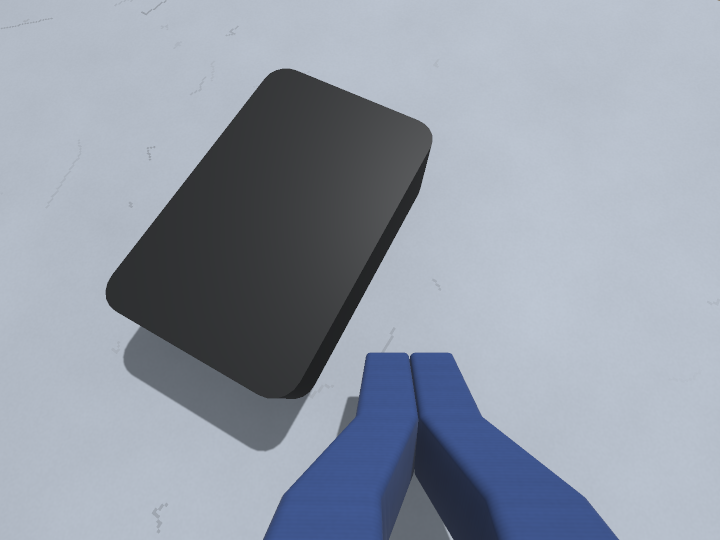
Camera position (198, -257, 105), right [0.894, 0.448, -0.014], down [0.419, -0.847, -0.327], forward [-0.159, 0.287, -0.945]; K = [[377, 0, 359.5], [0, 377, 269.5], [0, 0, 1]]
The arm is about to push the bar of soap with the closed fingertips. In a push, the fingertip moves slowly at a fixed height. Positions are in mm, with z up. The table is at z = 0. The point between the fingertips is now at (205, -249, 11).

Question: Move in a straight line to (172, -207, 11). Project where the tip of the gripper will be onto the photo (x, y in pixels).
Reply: (363, 191)

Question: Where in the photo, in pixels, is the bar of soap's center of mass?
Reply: (289, 227)

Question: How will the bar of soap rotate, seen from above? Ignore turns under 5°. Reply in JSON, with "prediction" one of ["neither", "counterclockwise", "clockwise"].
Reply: {"prediction": "counterclockwise"}

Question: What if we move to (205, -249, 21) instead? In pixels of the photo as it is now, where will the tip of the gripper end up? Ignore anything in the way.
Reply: (412, 381)

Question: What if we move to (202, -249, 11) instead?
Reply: (395, 380)

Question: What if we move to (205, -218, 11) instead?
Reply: (455, 274)

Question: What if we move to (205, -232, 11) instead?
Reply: (434, 322)
